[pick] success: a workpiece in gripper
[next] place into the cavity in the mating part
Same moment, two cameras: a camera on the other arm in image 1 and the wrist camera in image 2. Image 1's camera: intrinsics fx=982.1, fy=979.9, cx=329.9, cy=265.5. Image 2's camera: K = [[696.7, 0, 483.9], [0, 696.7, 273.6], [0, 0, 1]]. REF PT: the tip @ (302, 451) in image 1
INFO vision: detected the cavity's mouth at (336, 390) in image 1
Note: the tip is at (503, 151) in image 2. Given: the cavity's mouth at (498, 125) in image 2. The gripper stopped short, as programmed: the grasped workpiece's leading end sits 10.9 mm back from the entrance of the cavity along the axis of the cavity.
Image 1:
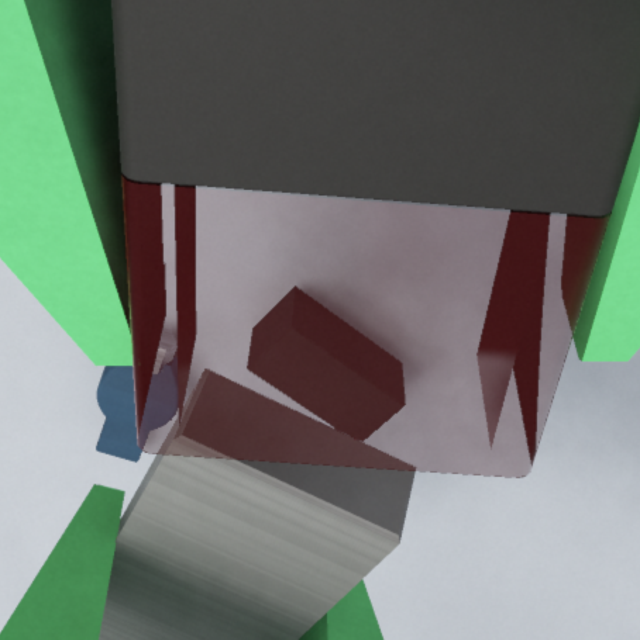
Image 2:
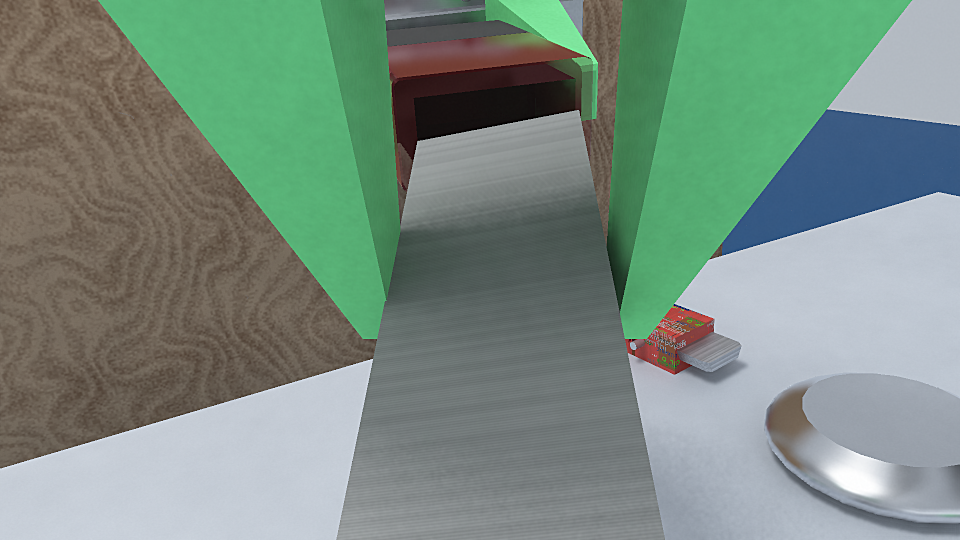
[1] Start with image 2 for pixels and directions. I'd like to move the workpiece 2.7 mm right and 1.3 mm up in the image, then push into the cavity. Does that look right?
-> Not yet. Swing the workpiece's tail end 18° right and 11° up in the image, pivoting on its tip. Twist it 11° clockwise, as seen from its tail end. Then make that move, and slide it straight in.
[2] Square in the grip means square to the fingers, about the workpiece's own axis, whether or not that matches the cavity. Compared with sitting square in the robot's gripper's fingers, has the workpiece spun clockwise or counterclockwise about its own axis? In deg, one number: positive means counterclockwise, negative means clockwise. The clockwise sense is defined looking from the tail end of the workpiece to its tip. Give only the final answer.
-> 11
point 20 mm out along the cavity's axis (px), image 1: (321, 514)
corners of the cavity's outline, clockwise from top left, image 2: (413, 97), (575, 78), (574, 150), (420, 172)
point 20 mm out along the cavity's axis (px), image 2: (538, 158)
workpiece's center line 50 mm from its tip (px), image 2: (503, 368)
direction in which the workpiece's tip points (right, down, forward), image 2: [0.02, -0.62, 0.79]
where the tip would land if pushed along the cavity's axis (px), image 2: (483, 134)
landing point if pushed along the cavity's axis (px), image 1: (309, 379)
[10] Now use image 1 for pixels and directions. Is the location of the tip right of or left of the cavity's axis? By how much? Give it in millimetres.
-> left, 2.9 mm
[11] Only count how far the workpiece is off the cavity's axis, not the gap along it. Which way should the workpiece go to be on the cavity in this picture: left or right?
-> right
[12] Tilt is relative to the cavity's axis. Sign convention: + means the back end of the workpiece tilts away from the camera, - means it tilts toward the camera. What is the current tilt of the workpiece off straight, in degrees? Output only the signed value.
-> +9
